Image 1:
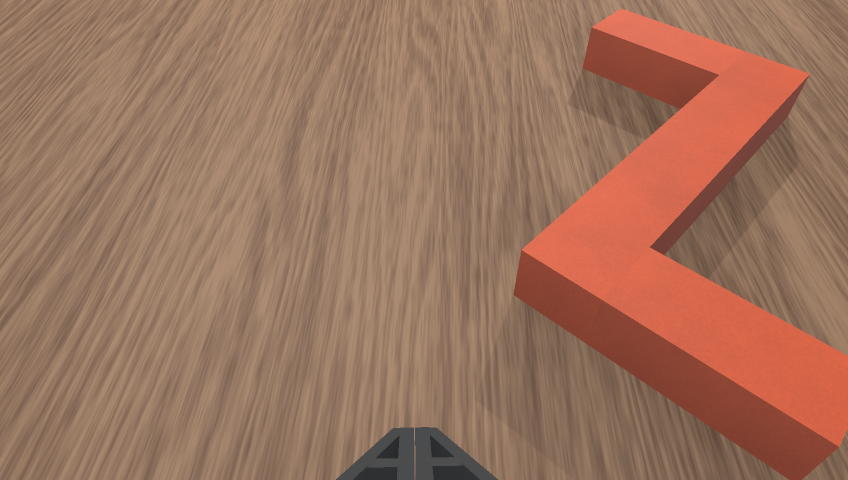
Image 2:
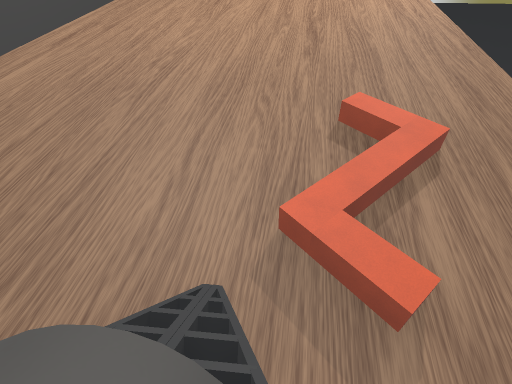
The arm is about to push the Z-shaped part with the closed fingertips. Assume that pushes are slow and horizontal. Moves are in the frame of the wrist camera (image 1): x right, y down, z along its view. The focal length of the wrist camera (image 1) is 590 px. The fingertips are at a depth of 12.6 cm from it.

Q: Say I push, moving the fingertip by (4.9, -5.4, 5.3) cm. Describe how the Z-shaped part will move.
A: It slides, and turns clockwise by about 5° (seen from above).

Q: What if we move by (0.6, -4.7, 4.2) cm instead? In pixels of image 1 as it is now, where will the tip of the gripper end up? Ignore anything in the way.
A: (438, 223)

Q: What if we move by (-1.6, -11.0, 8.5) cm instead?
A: (373, 52)

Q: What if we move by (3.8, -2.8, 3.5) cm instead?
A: (554, 294)
